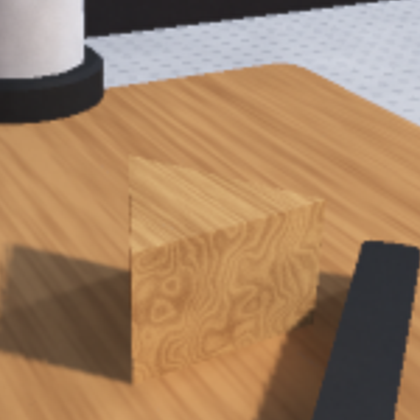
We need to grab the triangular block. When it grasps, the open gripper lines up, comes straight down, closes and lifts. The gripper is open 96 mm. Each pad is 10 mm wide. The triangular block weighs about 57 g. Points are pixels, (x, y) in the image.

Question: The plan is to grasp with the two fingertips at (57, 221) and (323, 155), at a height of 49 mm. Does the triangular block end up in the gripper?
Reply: No.
